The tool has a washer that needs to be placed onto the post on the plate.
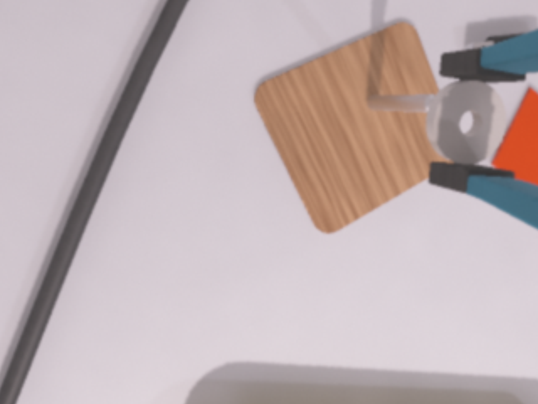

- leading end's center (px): [462, 121]
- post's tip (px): [434, 103]
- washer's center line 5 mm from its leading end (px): [470, 123]
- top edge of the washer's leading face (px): [466, 79]
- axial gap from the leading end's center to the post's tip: 21 mm
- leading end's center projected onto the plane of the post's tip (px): [429, 119]
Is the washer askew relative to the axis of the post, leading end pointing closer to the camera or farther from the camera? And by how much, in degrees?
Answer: 2° farther
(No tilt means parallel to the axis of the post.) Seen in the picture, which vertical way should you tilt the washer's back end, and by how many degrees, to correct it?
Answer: Up, 5°
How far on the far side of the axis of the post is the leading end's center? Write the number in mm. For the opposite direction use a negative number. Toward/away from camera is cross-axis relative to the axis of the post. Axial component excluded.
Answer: -2
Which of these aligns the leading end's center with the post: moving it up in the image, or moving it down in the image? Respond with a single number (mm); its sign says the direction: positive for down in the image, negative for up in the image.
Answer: -6
